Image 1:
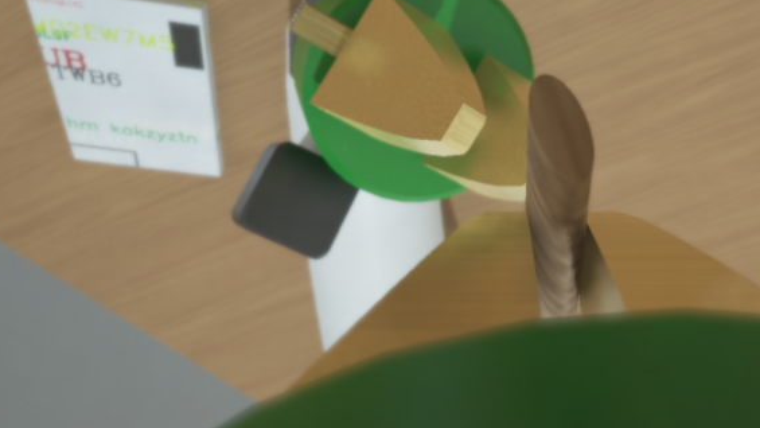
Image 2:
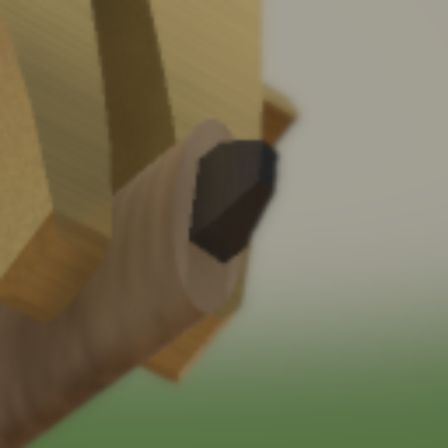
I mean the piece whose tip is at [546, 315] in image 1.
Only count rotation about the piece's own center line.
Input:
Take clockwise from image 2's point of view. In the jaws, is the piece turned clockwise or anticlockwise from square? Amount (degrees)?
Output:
clockwise, 9°

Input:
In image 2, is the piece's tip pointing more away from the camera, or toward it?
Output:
toward

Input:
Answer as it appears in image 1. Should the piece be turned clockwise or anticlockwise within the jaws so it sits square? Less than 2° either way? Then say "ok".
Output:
clockwise

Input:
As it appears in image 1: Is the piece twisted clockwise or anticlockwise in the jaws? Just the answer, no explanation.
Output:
anticlockwise
